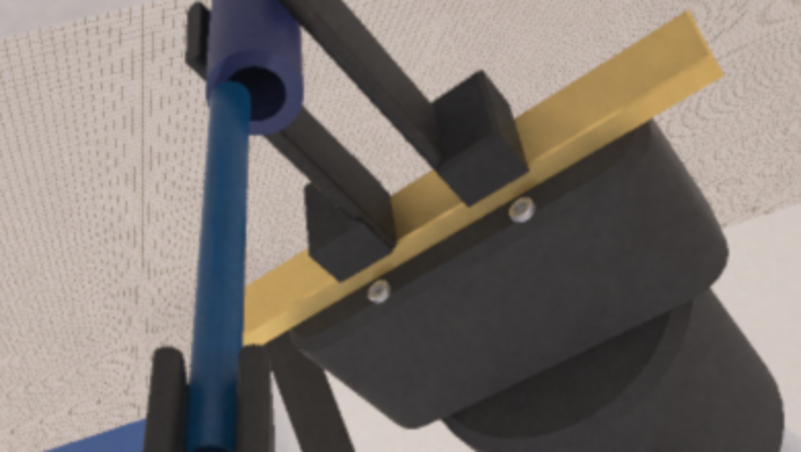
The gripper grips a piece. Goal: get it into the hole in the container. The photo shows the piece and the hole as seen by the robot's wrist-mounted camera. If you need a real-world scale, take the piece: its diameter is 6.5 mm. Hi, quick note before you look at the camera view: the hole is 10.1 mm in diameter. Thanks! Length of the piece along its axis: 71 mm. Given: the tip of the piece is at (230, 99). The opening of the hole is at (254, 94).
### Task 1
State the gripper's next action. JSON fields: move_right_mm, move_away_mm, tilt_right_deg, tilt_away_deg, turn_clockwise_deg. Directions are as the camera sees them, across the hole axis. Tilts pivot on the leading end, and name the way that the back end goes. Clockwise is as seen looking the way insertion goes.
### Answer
{"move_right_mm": 3.9, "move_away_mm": -0.8, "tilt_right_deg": 0, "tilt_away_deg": 0, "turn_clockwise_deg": 0}
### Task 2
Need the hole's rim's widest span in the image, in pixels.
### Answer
63
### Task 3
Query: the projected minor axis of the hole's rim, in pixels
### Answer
55
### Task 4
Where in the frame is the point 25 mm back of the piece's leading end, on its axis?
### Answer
(225, 199)
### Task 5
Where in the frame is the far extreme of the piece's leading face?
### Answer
(230, 116)
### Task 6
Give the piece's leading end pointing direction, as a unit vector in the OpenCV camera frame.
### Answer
[0.00, -0.76, 0.65]
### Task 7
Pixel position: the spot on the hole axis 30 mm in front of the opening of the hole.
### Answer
(253, 217)
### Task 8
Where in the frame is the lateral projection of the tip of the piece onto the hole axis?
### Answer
(254, 95)
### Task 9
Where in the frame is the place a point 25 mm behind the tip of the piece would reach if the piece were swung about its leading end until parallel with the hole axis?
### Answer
(226, 199)
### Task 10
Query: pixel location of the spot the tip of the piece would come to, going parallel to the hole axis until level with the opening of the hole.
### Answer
(230, 98)
